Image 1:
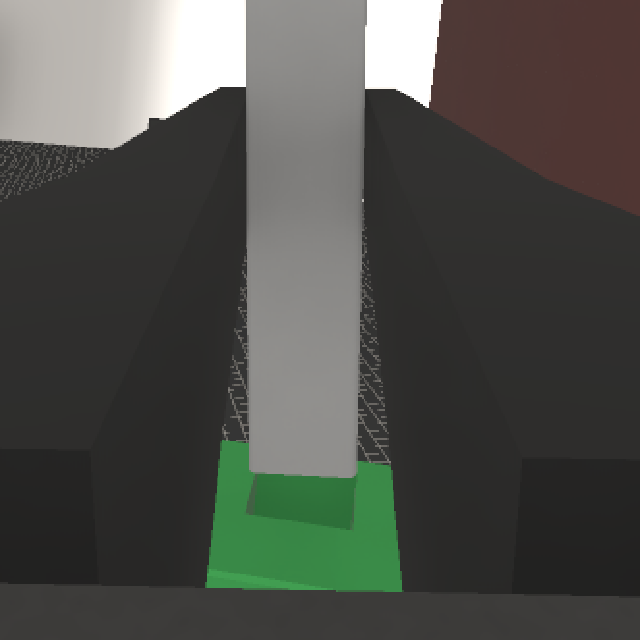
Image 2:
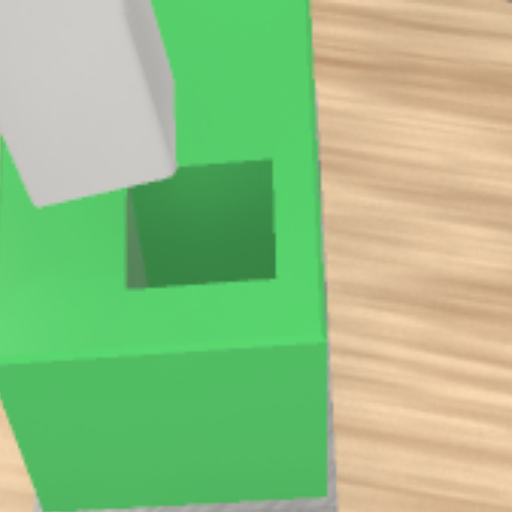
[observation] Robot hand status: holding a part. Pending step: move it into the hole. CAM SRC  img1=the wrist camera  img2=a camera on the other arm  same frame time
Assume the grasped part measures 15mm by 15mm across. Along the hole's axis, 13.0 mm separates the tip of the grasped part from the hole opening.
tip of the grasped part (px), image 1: (305, 442)
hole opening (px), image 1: (303, 492)
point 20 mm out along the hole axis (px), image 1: (316, 372)
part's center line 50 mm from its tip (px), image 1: (307, 117)
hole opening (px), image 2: (199, 223)
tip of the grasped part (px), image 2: (103, 139)
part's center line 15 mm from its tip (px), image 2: (55, 9)
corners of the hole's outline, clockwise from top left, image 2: (126, 171), (272, 158), (276, 278), (125, 290)
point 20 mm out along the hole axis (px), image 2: (182, 78)
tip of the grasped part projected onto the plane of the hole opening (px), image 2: (120, 227)
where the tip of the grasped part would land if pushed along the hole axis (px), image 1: (296, 523)

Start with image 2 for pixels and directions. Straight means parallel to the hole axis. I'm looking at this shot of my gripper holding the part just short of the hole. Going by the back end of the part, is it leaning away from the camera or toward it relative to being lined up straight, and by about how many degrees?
Away from the camera, 5.9°

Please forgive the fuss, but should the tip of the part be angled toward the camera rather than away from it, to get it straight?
No

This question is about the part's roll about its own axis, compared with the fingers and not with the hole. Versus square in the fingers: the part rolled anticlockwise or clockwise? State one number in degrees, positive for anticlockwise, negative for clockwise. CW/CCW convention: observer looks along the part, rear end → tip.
-3.1

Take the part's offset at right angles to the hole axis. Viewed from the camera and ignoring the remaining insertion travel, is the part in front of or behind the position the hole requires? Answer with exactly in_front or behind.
behind

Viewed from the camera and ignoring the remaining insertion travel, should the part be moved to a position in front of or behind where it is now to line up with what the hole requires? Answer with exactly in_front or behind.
in_front

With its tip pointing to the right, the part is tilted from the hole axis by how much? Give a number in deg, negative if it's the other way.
+7.8

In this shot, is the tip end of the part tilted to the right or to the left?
It's tilted to the right.

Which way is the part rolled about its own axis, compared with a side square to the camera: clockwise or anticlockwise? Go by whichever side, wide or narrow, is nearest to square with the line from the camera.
clockwise

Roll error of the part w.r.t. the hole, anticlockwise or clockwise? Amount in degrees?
anticlockwise, 2.2°

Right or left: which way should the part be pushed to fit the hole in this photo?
It should be pushed to the right.

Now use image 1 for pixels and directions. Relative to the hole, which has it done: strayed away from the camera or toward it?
toward

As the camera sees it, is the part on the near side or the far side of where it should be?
the near side
